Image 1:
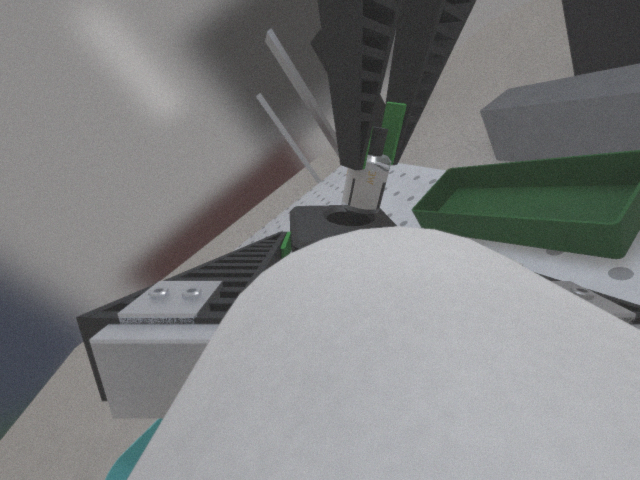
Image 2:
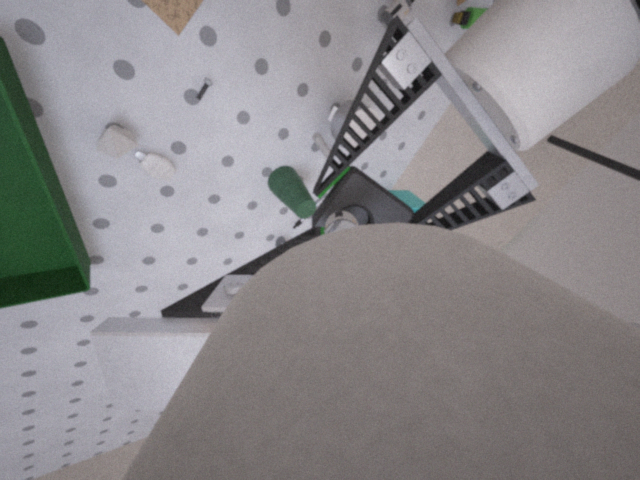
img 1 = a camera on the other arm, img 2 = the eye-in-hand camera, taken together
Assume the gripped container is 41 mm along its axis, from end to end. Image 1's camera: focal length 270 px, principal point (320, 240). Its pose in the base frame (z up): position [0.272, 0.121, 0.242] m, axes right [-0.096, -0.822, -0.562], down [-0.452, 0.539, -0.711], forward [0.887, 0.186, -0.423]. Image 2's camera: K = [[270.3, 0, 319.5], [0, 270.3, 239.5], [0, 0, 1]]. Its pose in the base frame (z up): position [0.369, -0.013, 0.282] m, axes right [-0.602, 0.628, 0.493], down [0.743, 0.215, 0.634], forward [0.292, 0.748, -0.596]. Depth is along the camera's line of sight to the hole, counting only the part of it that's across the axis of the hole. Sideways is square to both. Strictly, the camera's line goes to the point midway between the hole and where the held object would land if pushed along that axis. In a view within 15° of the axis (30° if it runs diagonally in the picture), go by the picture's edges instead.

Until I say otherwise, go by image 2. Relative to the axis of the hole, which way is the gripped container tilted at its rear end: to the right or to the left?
Left
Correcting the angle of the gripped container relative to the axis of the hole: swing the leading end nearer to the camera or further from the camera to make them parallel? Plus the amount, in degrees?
Nearer, 6°
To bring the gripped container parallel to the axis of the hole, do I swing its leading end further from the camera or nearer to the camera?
Nearer
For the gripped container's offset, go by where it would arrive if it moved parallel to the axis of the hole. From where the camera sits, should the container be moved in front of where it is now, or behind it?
behind
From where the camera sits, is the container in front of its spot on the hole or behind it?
in front
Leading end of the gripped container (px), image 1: (359, 210)
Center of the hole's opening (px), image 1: (348, 215)
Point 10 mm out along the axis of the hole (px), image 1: (350, 196)
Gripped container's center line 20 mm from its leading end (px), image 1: (367, 172)
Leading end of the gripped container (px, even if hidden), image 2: (341, 225)
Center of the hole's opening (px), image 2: (353, 224)
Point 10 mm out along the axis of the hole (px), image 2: (356, 230)
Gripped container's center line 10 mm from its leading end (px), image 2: (341, 229)
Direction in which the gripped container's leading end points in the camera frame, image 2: [0.05, -0.32, 0.95]
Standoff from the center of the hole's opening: 0.10 cm
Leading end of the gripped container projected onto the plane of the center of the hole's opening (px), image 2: (341, 224)
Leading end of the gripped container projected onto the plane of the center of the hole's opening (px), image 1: (359, 212)
